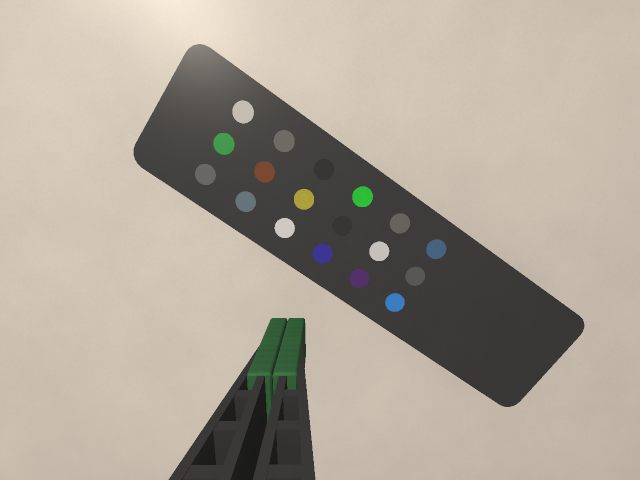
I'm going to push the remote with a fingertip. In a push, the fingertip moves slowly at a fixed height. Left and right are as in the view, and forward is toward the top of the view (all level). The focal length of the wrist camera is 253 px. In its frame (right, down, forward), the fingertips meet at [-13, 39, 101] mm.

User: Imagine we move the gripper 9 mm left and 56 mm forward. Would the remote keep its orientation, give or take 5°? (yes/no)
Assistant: no

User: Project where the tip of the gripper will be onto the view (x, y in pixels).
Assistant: [262, 194]

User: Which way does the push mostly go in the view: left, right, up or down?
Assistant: up

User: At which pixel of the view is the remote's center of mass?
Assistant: [365, 241]

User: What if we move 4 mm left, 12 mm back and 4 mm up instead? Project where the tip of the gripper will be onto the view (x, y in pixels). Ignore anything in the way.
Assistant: [276, 372]

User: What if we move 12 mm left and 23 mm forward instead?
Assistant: [254, 281]

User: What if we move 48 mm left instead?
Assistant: [168, 337]

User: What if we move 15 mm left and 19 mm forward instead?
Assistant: [248, 291]
